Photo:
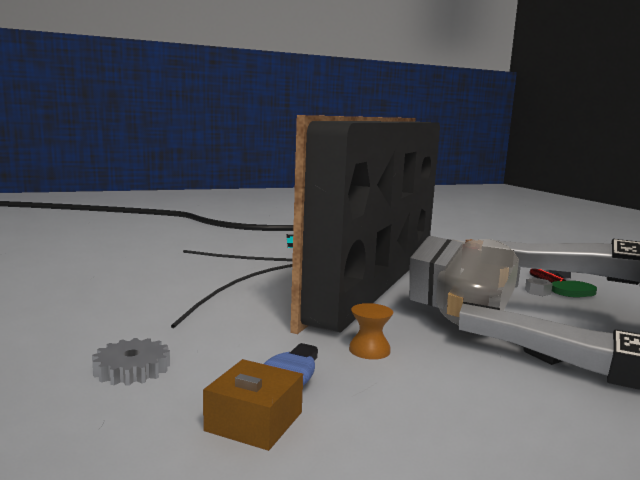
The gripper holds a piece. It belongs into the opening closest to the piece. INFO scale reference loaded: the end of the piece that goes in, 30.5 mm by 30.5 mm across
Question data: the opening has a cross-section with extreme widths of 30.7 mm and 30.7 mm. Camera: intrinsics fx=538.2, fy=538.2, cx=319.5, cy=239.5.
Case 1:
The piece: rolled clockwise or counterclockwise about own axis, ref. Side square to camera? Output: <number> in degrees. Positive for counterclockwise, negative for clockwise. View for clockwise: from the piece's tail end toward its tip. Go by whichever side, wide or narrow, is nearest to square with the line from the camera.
34

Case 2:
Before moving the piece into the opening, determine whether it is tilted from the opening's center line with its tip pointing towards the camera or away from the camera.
Away

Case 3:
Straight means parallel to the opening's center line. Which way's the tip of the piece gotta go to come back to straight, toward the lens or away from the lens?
Toward

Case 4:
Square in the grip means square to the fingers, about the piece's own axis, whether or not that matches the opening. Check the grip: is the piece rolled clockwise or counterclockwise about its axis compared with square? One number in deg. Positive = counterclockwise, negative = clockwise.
-3

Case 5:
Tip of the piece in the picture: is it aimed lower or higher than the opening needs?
higher

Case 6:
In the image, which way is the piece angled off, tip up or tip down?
Tip up

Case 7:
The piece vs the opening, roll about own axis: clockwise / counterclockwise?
Counterclockwise

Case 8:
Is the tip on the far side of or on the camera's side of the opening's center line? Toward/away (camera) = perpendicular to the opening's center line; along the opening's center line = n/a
Camera's side

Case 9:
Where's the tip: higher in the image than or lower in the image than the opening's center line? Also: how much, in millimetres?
7.3 mm lower

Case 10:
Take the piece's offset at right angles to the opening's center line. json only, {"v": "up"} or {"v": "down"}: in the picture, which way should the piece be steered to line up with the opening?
{"v": "up"}

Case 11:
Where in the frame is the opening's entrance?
(382, 250)

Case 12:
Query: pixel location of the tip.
(418, 266)

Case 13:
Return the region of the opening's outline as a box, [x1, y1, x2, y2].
[374, 224, 391, 278]

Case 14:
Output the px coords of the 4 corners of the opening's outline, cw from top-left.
(377, 232), (391, 224), (388, 266), (374, 278)

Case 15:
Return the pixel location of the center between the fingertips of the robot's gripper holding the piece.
(472, 280)

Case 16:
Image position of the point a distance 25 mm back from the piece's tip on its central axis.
(457, 276)

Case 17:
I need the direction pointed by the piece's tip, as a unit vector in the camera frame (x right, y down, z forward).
[-0.85, -0.20, 0.48]

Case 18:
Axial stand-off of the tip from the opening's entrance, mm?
28.1 mm

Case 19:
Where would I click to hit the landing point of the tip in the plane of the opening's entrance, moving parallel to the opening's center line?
(376, 260)

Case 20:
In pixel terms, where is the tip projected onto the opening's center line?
(424, 256)
